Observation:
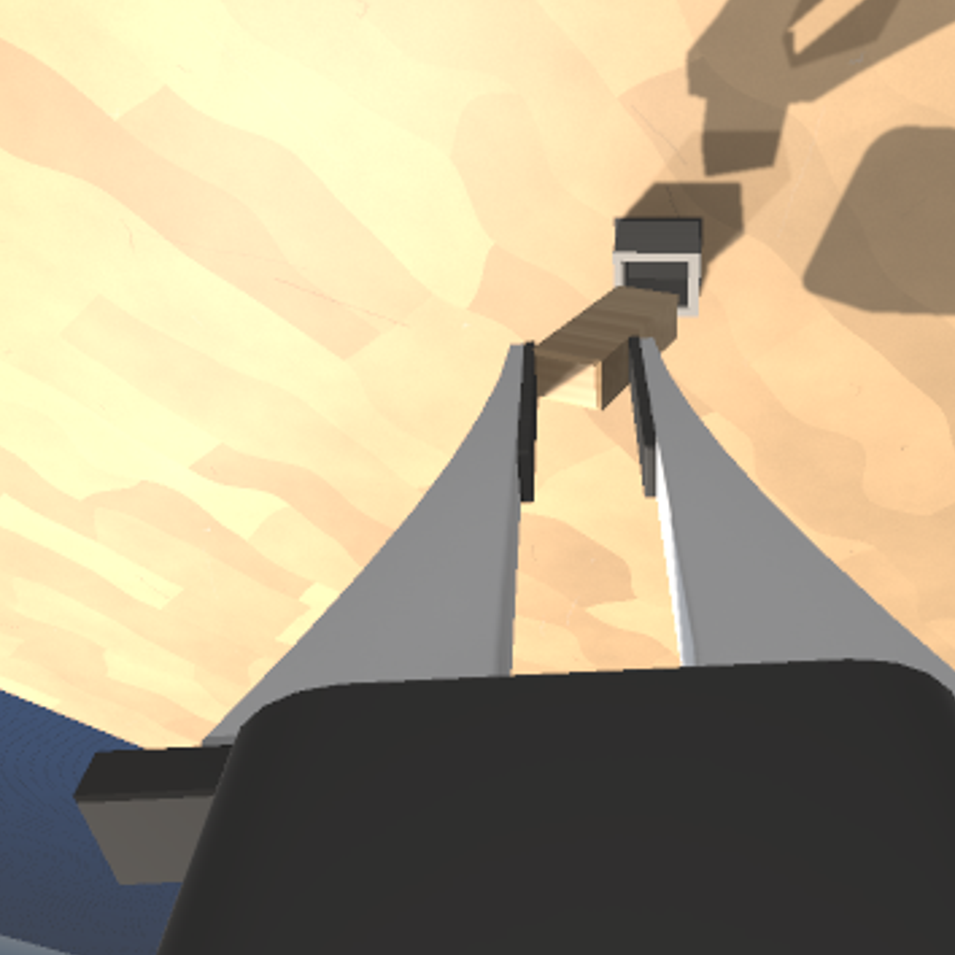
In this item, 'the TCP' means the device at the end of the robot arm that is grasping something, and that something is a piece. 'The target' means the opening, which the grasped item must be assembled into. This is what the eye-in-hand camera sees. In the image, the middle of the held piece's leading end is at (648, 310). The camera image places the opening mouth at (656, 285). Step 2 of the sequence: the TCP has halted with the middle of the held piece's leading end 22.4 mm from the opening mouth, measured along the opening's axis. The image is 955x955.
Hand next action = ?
Swing the piece's back end 21° right and 3° away from the camera, pivoting on its leading end. Shift the piece 1.4 mm right and 3.4 mm away from the camera. Then guide it straight in.
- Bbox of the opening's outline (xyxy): [623, 262, 688, 307]
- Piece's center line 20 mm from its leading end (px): (612, 340)
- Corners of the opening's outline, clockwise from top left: (623, 262), (688, 263), (687, 307), (624, 306)
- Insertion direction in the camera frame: [0.08, -0.48, 0.87]
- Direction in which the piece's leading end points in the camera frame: [0.43, -0.38, 0.82]
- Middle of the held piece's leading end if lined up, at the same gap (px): (653, 323)
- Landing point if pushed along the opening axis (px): (651, 272)
